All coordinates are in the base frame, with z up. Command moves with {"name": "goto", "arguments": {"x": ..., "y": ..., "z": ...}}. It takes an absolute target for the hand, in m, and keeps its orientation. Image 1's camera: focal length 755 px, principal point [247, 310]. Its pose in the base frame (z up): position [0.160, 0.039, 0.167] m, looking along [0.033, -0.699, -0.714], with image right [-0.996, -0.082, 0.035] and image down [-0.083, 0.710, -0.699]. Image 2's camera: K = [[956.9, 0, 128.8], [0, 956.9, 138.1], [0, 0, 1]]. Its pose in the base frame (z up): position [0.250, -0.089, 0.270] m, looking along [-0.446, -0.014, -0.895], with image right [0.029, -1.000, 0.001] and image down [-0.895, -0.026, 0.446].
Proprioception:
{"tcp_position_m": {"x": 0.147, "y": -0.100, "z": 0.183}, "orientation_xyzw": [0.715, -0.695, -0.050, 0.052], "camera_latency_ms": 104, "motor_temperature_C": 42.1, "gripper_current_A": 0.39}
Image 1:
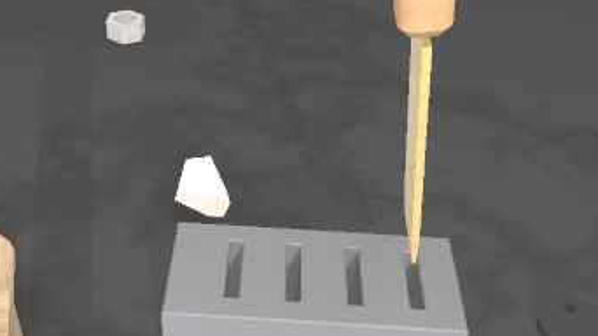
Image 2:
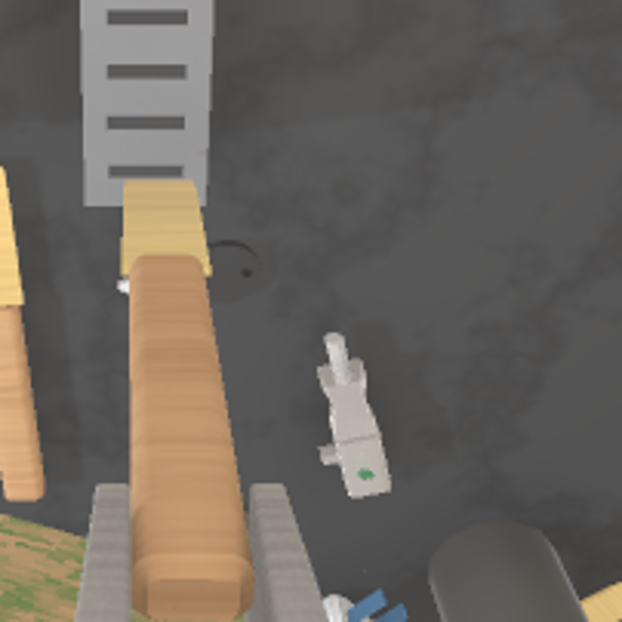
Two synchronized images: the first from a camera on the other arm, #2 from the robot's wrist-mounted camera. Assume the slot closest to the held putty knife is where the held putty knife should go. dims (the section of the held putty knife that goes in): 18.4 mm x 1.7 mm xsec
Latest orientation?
[0.715, -0.695, -0.050, 0.052]
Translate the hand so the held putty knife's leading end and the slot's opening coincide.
{"name": "goto", "arguments": {"x": 0.144, "y": -0.097, "z": 0.173}}
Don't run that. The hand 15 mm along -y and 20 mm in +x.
{"name": "goto", "arguments": {"x": 0.167, "y": -0.115, "z": 0.183}}
